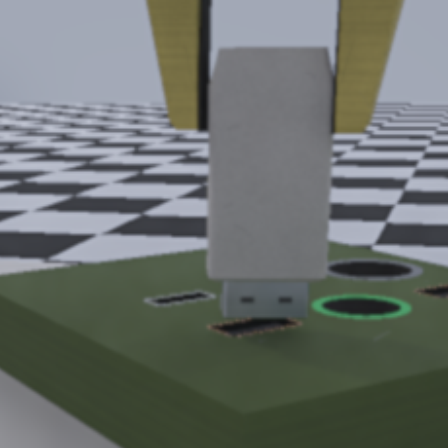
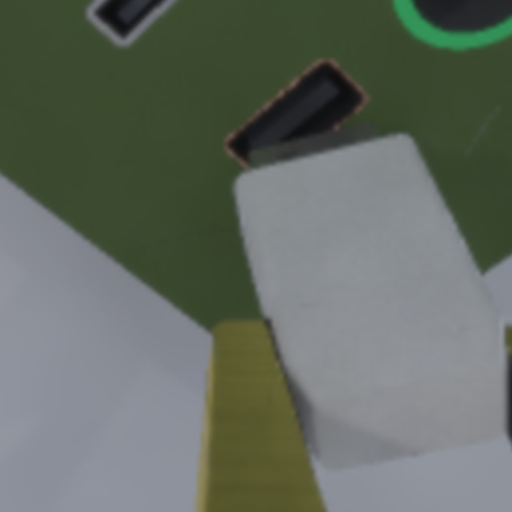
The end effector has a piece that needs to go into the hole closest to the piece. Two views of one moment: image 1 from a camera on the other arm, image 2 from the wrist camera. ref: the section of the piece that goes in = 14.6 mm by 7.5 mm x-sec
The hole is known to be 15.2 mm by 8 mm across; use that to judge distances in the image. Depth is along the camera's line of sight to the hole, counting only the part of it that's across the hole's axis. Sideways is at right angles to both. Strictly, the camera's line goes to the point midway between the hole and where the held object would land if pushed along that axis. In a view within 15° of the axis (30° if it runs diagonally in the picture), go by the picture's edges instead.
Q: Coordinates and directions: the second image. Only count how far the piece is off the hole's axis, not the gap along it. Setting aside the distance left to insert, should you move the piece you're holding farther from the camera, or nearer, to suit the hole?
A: Nearer
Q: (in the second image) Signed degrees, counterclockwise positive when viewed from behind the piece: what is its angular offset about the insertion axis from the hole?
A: -32
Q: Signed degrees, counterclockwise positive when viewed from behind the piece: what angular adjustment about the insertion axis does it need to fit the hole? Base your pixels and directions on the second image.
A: +32
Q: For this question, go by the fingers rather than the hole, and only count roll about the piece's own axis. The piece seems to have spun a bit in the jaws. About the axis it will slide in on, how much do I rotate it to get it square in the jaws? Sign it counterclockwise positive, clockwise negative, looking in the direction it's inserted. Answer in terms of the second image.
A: -18°
